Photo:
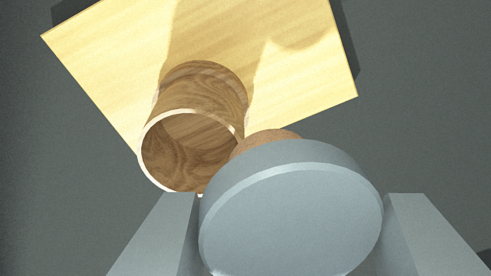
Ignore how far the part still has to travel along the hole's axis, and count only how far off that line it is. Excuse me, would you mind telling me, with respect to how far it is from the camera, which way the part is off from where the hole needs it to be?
Too near the camera
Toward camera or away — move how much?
1.4 mm away from the camera.
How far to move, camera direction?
1.4 mm away from the camera.
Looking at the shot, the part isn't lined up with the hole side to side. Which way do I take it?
Left
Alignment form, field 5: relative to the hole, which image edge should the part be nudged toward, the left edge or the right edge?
Left edge
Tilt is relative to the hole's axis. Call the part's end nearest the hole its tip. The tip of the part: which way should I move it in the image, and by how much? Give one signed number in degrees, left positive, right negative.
-5°
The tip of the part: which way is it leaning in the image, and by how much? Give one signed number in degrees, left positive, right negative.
5°
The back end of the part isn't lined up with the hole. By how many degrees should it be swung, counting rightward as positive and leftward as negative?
-5°
